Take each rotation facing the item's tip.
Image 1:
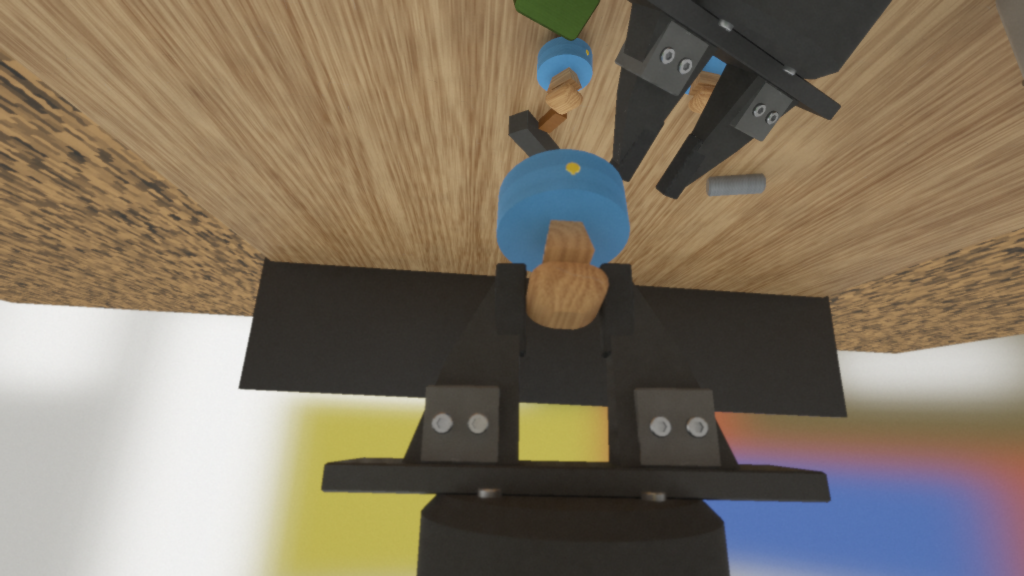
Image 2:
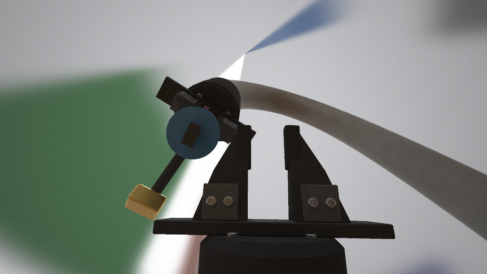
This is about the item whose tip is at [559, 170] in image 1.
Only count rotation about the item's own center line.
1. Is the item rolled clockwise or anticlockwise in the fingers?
Anticlockwise
